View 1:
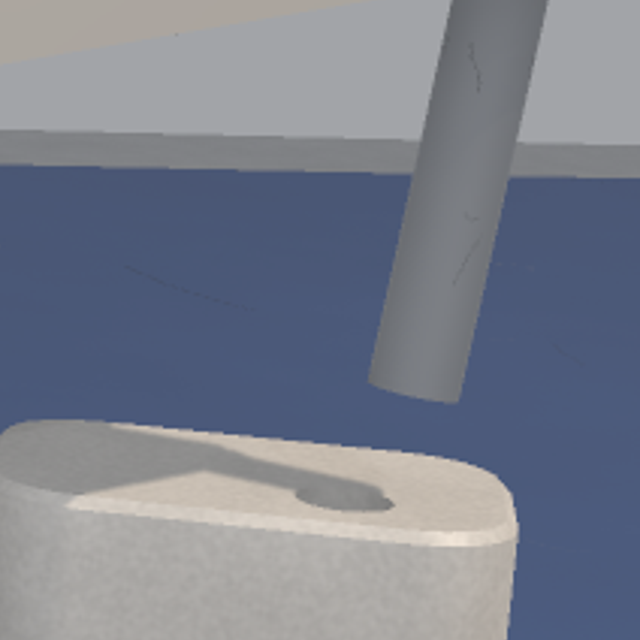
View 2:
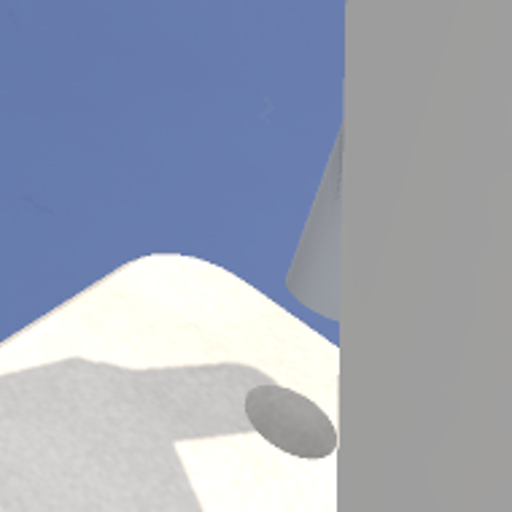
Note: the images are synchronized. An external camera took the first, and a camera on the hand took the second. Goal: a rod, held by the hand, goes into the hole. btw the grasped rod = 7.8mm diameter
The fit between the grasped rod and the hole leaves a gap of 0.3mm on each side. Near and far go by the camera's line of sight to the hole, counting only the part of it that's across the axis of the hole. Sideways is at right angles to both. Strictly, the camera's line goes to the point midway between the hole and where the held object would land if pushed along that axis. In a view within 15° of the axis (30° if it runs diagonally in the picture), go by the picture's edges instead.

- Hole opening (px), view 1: (344, 499)
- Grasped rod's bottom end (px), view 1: (413, 391)
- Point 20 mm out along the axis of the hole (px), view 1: (368, 268)
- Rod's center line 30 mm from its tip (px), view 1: (490, 44)
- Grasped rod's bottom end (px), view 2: (327, 297)
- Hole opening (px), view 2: (290, 420)
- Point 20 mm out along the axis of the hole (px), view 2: (370, 233)
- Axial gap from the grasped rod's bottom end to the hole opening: 9.4 mm
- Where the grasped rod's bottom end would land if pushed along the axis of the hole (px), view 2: (292, 381)
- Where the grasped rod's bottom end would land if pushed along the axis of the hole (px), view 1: (401, 499)
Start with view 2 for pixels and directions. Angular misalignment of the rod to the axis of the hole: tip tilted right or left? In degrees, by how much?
Right, 2.5 deg
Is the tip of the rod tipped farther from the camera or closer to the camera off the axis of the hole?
Closer
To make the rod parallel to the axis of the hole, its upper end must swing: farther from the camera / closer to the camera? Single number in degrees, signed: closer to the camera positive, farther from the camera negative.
7.4
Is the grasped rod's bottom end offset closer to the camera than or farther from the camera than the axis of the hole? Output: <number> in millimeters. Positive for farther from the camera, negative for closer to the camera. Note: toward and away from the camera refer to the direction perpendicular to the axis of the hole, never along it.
5.3
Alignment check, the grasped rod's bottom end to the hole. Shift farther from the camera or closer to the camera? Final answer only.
Closer
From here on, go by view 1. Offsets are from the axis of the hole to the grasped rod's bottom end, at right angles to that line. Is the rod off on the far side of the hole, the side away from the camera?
Yes
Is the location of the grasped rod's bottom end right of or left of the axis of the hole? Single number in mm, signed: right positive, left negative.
4.8
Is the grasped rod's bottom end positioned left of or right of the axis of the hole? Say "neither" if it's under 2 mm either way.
Right
